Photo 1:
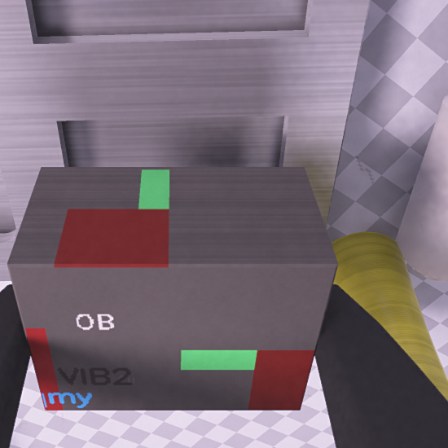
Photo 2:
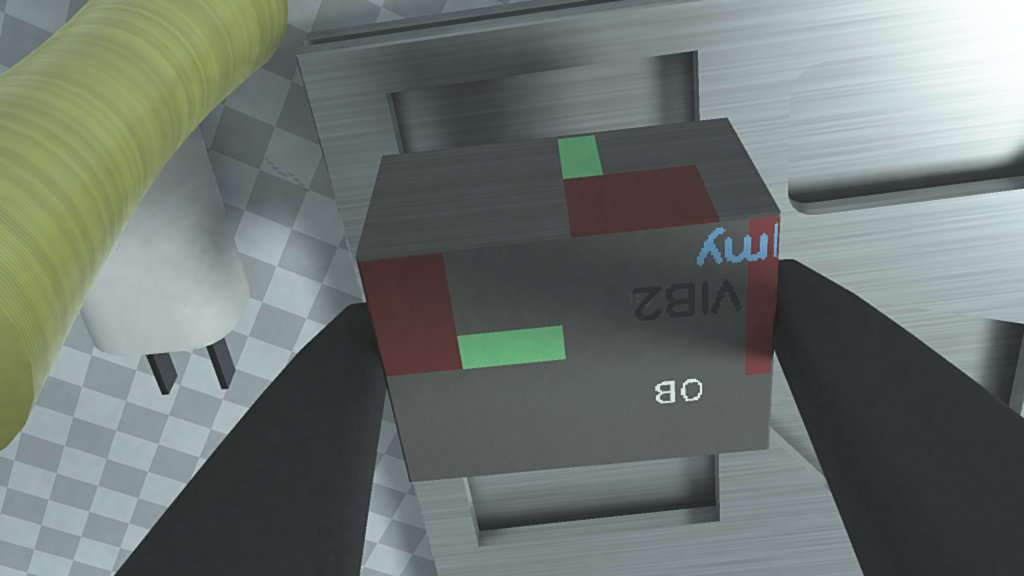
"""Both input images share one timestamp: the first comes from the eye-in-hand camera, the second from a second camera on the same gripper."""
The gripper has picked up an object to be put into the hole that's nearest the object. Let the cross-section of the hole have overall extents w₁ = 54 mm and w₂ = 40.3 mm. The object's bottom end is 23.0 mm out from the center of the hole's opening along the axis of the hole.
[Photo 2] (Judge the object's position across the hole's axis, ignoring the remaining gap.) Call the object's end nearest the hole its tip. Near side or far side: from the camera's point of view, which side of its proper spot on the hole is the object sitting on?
Far side
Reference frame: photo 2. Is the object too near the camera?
No
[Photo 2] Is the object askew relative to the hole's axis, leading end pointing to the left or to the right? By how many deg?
0°
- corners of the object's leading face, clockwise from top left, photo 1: (41,165), (303,165), (278,305), (66,305)
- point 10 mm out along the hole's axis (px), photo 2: (556,202)
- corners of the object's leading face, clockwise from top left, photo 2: (382,154), (726,116), (724,327), (424,357)
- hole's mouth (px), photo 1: (174,193)
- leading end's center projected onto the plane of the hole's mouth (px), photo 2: (556,183)
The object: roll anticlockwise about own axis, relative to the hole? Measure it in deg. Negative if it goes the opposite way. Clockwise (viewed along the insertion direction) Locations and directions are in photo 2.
-1
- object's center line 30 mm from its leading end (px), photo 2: (576,355)
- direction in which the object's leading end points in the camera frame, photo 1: [0.00, -0.67, 0.74]
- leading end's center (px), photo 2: (563,246)
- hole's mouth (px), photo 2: (553,177)
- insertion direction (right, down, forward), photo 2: [-0.01, -0.54, 0.84]
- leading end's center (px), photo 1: (172,243)
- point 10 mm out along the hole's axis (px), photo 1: (174,215)
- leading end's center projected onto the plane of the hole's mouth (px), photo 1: (172,189)
